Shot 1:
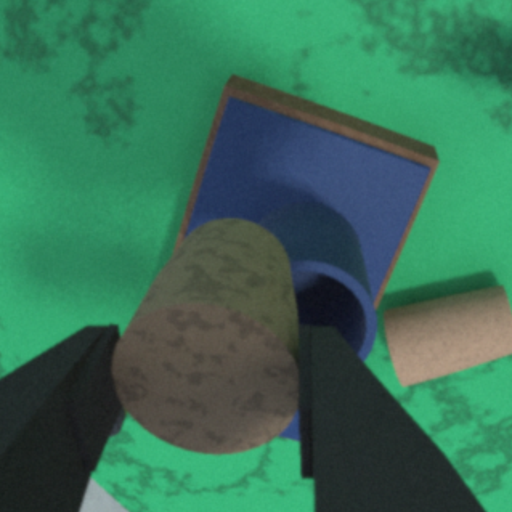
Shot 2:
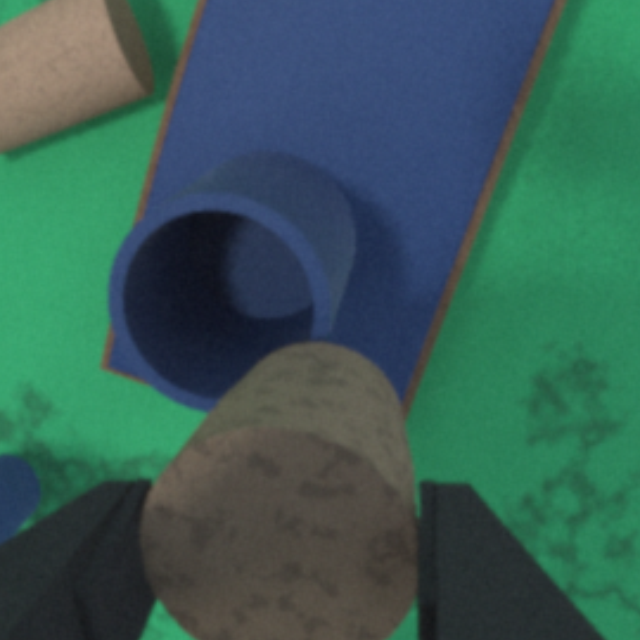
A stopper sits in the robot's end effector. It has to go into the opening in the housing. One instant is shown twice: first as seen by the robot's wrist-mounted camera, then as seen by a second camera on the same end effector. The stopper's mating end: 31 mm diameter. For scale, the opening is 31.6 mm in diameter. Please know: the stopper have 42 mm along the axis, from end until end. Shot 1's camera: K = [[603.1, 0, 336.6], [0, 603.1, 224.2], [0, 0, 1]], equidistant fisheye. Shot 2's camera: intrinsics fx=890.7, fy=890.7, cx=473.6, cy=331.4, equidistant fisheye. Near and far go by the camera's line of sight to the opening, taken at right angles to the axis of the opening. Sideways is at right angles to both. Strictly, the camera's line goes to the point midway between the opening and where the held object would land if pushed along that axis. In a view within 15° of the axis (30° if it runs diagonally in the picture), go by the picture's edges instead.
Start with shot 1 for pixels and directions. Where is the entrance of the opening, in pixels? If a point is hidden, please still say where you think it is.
(303, 328)

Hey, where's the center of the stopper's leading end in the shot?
(232, 272)

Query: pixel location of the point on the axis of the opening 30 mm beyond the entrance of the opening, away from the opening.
(302, 399)

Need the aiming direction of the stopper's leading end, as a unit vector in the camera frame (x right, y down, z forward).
[-0.04, -0.39, 0.92]

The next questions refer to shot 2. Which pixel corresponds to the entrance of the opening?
(216, 308)

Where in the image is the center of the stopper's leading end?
(318, 424)

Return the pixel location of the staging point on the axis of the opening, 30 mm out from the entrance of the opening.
(163, 380)

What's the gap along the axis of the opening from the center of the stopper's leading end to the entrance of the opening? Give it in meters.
0.0050 m

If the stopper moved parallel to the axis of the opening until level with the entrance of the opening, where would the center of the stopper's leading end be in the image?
(321, 411)

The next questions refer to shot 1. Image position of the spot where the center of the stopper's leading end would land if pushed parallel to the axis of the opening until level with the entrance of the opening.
(235, 263)

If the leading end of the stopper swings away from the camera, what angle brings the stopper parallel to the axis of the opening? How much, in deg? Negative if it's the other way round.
4

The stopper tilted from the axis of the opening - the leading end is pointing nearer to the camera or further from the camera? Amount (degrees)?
4° nearer

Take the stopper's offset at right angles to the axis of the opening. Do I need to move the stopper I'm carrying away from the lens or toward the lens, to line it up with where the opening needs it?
I need to move it away from the lens.

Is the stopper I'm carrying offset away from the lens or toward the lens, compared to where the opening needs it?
It's offset toward the lens.

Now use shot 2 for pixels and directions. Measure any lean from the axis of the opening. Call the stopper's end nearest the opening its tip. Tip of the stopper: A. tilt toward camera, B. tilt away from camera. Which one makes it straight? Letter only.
A
